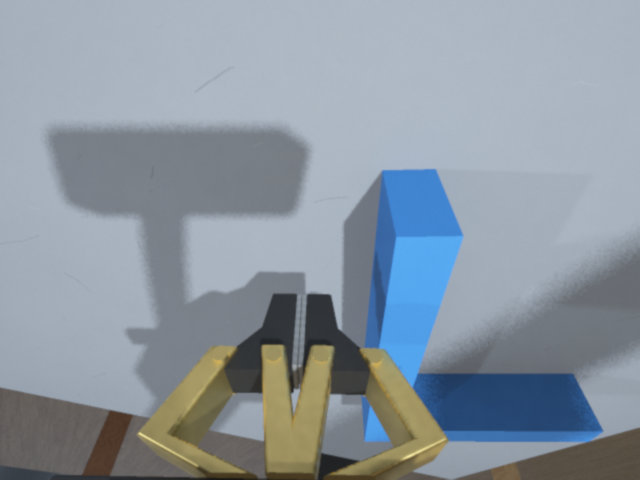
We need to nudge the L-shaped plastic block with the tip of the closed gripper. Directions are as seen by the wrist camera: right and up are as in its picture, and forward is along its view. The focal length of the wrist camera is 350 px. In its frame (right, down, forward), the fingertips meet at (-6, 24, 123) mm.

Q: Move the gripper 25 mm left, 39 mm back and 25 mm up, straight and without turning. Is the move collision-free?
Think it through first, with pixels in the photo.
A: Path of the gripper's tip: (302, 307) to (190, 233)
Height above the table: 28 mm to 39 mm
Nothing is in the way.
Answer: Yes.
